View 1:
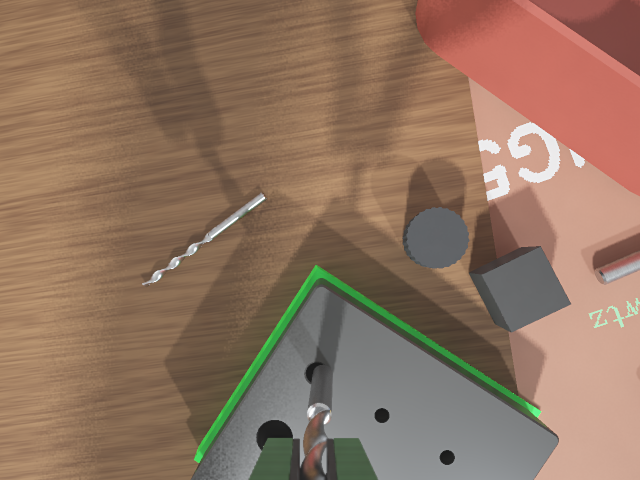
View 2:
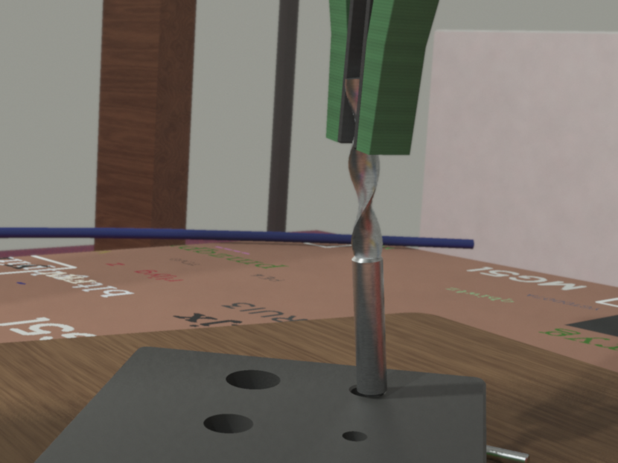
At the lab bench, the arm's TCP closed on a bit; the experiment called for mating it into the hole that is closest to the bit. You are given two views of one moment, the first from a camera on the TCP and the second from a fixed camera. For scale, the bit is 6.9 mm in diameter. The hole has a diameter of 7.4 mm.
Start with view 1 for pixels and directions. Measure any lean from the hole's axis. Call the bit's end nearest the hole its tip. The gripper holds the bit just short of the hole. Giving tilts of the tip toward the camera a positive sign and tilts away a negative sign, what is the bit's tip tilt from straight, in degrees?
+5°

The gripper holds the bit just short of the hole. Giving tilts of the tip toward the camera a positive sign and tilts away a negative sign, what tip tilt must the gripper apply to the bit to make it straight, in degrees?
-5°

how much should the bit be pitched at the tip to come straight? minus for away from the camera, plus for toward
-5°

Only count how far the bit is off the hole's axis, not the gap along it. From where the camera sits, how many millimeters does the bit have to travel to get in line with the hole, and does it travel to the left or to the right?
2.2 mm, to the left

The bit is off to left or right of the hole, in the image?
Right

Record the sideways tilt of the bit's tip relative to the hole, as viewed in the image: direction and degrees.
Right, 2°

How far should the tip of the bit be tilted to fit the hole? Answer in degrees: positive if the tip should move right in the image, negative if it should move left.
-2°

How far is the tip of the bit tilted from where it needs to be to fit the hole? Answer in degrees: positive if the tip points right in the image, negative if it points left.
+2°
